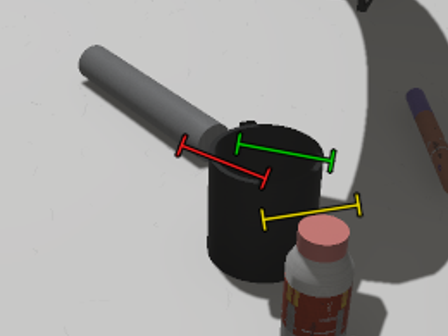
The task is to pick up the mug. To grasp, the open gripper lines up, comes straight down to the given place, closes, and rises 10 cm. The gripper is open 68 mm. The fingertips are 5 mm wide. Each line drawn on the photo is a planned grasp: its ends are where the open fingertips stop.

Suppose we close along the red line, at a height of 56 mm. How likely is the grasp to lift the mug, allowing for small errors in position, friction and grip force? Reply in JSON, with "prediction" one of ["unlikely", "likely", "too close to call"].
{"prediction": "likely"}
